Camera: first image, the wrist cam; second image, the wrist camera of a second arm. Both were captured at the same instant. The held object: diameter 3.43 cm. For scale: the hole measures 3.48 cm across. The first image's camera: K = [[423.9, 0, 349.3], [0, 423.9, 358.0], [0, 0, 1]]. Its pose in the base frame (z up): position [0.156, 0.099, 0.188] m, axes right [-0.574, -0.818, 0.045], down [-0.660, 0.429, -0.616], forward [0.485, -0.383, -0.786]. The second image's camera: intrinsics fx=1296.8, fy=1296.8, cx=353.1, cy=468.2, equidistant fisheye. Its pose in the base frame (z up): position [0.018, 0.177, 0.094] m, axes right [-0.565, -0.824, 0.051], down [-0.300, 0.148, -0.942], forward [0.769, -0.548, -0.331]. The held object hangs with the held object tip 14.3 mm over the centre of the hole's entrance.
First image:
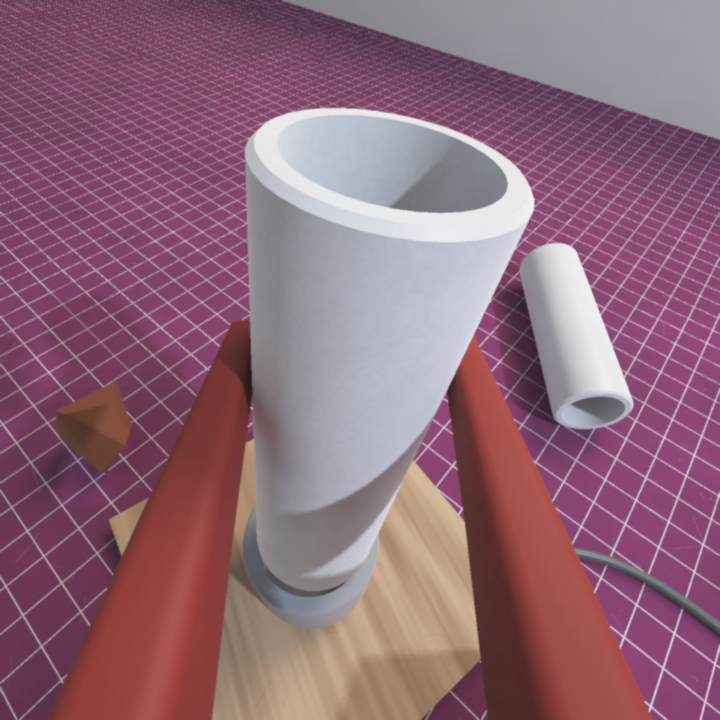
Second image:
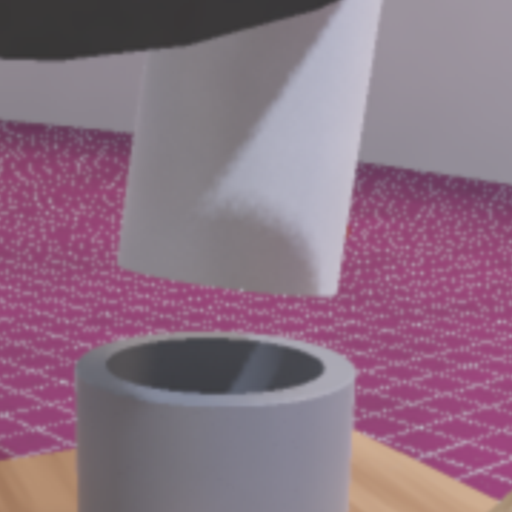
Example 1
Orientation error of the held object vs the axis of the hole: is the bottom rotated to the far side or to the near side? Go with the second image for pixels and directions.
Near side
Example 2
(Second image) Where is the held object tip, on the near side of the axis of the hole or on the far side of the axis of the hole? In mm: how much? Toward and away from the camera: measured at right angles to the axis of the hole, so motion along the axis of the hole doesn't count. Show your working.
The second image: bottom at (226, 276), hole at (215, 363)
The first image: bottom at (315, 528), hole at (311, 537)
Let g be the gap along the axis, d the offset away from the second image's camera, and s the offset to the right in the second image
s ≈ 1.4 mm
In the second image it looks 13.5 mm out along the axis: 0.97 g + 0.26 d = 13.5
In the first image it looks 2.3 mm out along the axis: 0.26 g + 0.96 d - 0.05 s = 2.3
Solving: g = 14.3 mm, d = -1.4 mm
Final answer: 1.4 mm to the near side
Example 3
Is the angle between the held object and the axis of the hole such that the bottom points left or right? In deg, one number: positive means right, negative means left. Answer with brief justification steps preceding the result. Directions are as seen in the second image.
Bottom at (226, 276)
30 mm back along its center line: (254, 84)
If it were straight, that would be at (233, 82)
The difference has a component of 21.8 px right
At about 6.62 px/mm, that's 21.8 / 6.62 = 3.3 mm
Its rear end leans asin(3.3 / 30) = 6° that way, so its bottom points left
Final answer: -6
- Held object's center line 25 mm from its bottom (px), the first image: (323, 489)
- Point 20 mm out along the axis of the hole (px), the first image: (309, 517)
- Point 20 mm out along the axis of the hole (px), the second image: (218, 238)
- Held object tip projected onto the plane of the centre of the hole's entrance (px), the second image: (224, 366)
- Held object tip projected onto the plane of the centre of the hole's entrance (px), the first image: (316, 541)
